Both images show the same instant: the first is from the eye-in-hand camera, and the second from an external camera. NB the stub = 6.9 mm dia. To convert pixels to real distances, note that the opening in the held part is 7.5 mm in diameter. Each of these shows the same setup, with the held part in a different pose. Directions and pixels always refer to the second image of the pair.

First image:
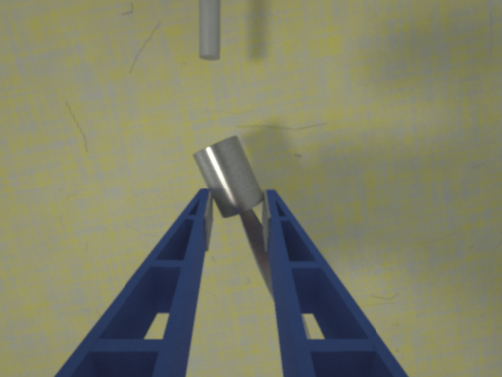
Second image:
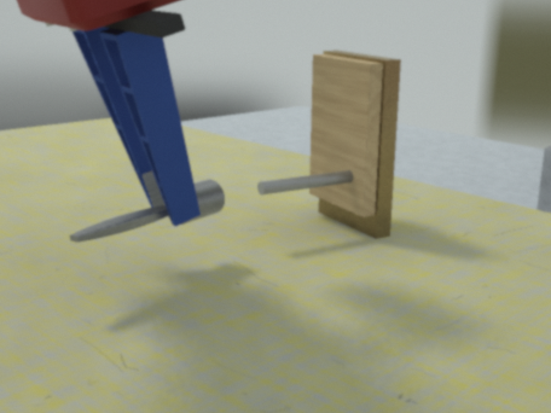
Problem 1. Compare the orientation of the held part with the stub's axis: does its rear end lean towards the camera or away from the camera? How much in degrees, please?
25° towards

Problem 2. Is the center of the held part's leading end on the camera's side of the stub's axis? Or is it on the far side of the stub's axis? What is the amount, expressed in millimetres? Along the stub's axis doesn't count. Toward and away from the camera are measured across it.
1.6 mm to the camera's side

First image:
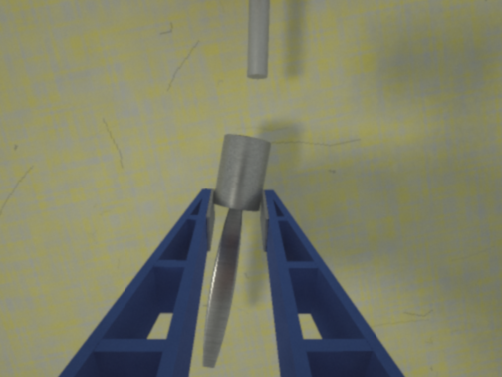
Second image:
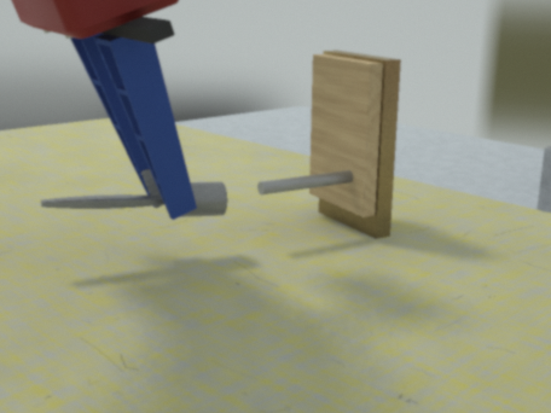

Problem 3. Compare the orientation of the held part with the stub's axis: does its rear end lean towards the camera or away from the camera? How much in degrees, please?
7° away

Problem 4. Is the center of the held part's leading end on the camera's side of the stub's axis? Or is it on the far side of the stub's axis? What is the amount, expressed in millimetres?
3.5 mm to the far side

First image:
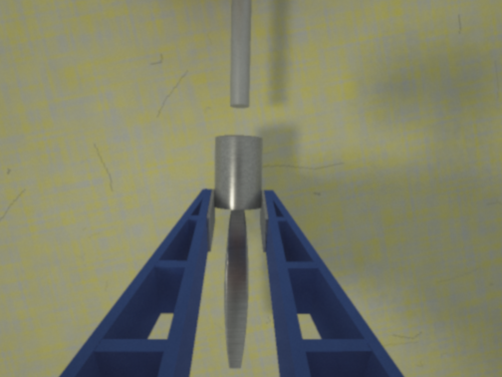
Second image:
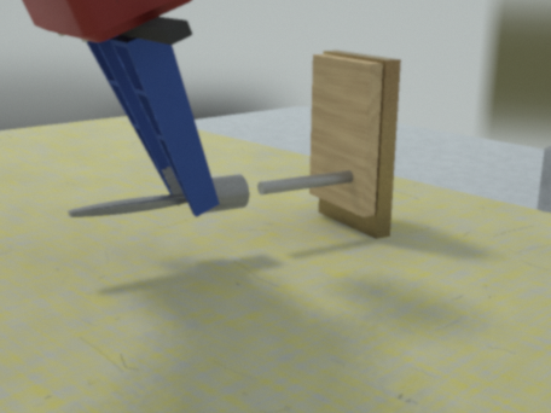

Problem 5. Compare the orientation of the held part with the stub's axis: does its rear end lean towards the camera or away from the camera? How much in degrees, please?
0°

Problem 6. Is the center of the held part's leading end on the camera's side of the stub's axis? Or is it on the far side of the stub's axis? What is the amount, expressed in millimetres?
0.0 mm

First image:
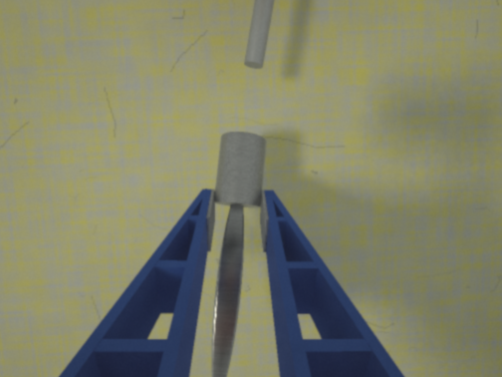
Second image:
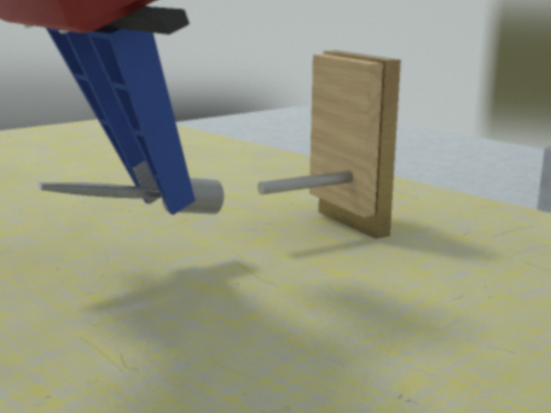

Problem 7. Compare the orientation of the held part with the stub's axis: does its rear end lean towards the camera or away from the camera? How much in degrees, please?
7° towards

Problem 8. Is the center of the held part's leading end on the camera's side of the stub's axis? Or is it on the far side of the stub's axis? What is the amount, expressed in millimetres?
0.8 mm to the camera's side

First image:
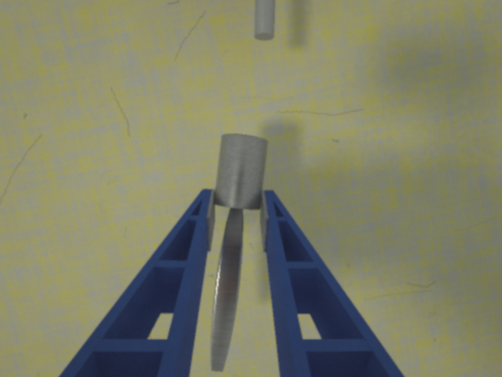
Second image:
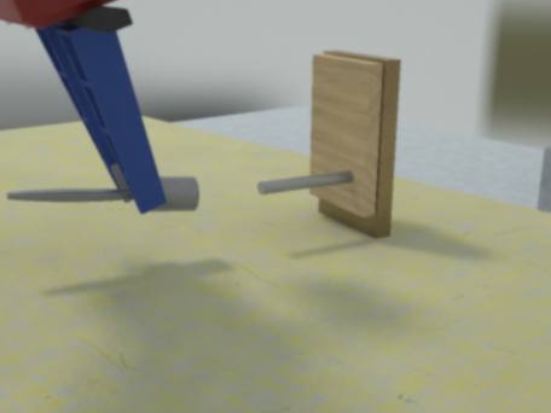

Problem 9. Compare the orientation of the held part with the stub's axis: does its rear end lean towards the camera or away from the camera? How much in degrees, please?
4° away

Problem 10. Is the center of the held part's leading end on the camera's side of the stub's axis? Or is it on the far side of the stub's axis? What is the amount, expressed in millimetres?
5.6 mm to the far side

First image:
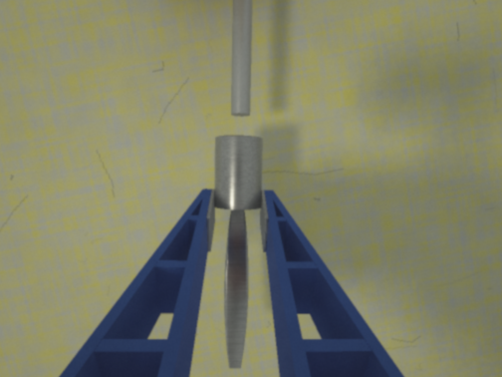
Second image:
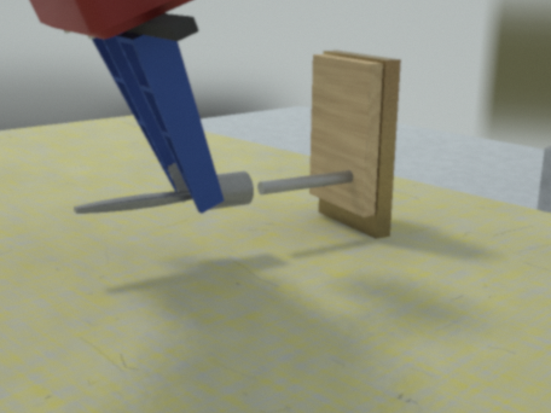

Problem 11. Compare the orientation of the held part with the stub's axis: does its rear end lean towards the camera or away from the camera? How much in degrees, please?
0°

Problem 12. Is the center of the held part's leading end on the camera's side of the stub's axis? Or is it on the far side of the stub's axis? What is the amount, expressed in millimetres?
0.0 mm
